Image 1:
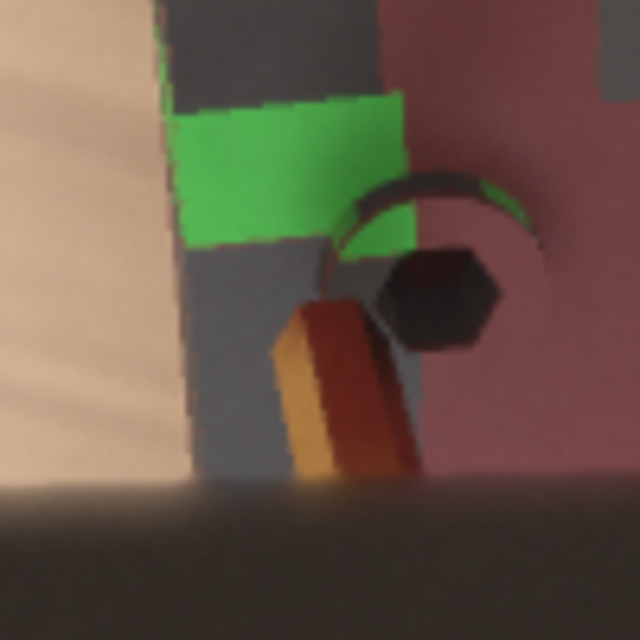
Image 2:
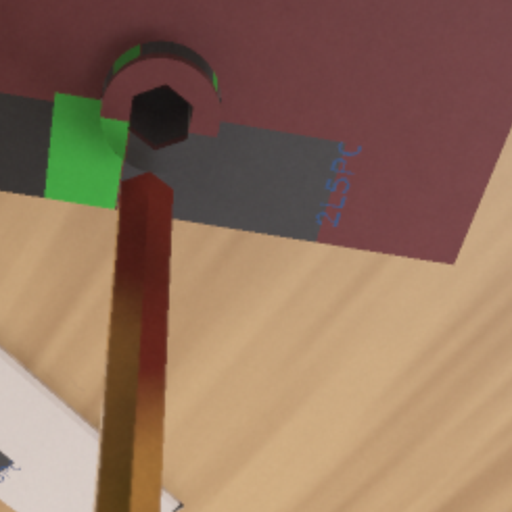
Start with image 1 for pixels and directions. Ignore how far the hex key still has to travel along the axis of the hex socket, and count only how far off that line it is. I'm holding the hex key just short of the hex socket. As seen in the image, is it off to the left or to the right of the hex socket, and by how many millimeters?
To the left, 5.0 mm
